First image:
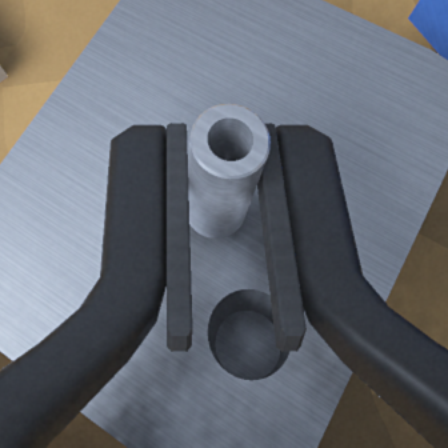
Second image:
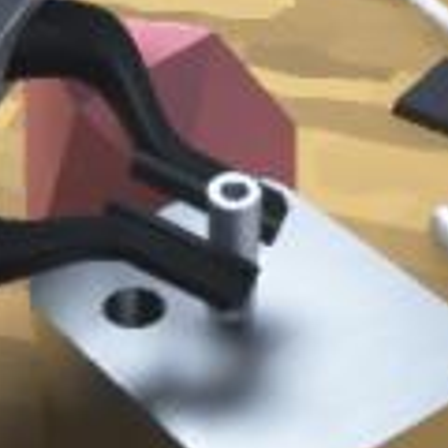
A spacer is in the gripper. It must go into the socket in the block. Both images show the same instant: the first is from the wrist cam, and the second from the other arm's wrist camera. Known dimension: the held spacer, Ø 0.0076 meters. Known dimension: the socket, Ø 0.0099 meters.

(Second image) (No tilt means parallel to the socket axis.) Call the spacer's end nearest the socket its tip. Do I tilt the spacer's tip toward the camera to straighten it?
Yes.

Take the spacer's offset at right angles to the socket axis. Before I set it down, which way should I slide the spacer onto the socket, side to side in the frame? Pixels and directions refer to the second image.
Left

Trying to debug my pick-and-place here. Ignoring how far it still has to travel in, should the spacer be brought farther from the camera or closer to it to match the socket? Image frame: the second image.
Farther
